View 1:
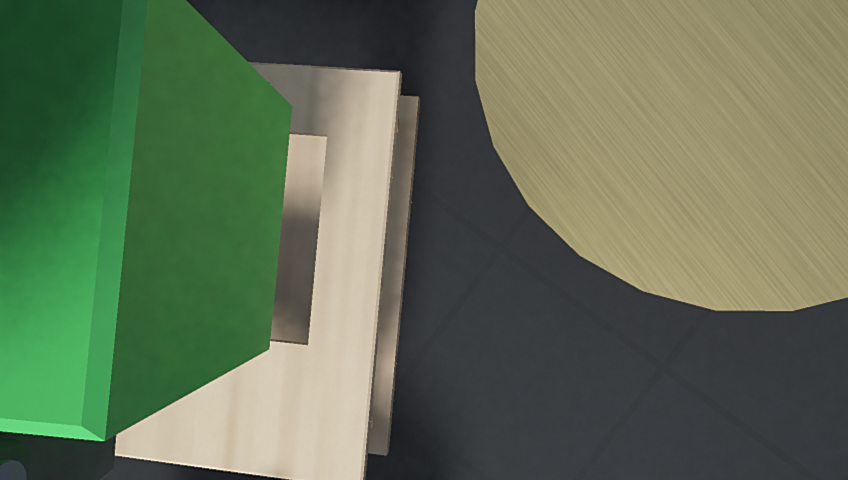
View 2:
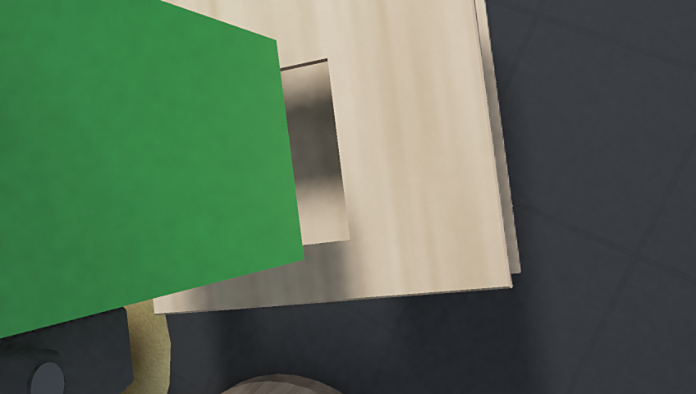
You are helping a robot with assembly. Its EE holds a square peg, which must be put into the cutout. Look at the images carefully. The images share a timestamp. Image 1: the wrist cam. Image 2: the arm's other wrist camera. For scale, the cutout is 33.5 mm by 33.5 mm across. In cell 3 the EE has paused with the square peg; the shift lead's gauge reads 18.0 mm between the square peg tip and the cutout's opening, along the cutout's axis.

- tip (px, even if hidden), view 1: [163, 217]
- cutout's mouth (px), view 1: [217, 230]
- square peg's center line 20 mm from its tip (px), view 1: [98, 208]
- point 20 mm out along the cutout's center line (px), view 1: [157, 226]
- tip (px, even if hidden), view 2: [207, 165]
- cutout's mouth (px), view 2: [256, 161]
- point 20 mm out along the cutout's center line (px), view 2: [198, 156]
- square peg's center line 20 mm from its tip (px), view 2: [112, 164]
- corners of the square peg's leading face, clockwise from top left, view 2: [126, 90], [275, 51], [300, 251], [148, 266]
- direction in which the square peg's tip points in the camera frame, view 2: [0.44, -0.04, 0.90]
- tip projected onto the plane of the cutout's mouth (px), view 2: [258, 169]
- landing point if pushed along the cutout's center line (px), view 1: [216, 222]

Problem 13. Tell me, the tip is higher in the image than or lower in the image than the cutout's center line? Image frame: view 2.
lower

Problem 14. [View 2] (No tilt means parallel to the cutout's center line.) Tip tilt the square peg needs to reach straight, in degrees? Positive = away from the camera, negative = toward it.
+6.4°

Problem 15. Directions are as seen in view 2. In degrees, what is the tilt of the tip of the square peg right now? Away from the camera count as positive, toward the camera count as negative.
-6.4°

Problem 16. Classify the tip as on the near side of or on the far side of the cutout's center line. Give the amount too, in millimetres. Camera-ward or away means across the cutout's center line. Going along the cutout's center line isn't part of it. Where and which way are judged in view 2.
near side, 0.5 mm

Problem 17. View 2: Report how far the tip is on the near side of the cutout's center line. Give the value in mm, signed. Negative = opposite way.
0.5

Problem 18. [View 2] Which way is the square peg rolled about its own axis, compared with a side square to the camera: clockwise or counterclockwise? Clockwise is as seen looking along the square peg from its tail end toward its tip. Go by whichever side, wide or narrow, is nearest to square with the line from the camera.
counterclockwise

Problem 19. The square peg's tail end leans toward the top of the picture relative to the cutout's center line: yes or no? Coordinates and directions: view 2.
no

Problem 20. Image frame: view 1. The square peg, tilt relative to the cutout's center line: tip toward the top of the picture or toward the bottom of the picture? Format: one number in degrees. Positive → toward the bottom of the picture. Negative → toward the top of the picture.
0.7
